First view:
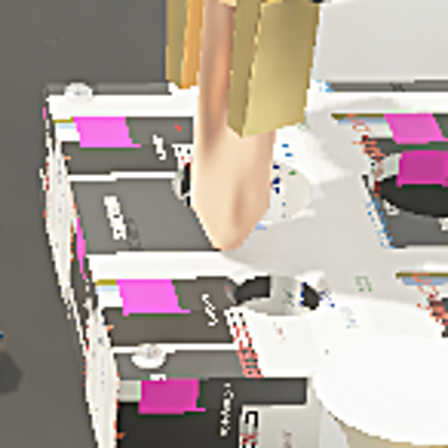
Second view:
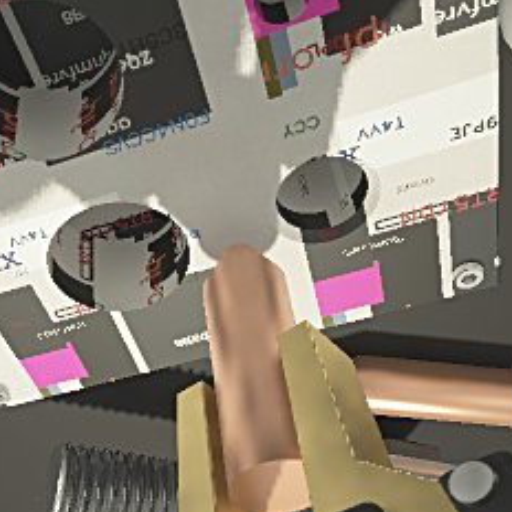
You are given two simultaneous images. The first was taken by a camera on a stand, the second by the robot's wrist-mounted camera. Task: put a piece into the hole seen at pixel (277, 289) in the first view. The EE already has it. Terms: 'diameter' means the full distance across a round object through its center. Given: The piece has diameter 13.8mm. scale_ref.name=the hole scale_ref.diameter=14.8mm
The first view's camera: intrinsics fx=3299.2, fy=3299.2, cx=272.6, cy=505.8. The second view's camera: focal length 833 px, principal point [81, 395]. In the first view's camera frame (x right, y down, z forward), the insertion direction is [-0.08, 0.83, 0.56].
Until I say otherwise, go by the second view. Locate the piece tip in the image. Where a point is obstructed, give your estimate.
[238, 254]
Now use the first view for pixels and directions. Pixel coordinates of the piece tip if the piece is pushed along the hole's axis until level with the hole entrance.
[226, 244]
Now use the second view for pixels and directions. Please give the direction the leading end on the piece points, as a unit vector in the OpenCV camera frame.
[0.00, -0.77, 0.63]
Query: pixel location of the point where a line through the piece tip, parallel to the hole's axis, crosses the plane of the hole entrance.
[238, 254]
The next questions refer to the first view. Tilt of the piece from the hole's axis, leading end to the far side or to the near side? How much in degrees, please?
0°
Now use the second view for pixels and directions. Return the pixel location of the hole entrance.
[323, 200]
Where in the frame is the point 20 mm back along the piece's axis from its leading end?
[253, 339]
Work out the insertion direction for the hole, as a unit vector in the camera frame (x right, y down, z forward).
[0.00, -0.77, 0.63]
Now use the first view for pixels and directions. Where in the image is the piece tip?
[226, 243]
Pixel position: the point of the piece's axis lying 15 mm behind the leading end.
[232, 166]
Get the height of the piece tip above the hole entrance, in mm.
0.1
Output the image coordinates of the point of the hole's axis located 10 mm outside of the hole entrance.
[282, 237]
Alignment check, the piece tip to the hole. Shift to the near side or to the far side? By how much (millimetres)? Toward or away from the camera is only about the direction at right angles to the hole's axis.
13.9 mm to the near side
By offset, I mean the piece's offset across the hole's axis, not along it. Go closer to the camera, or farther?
Closer.
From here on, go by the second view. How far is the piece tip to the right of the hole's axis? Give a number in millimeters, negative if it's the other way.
-15.4
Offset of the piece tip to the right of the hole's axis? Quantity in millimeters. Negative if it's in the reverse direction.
-15.4
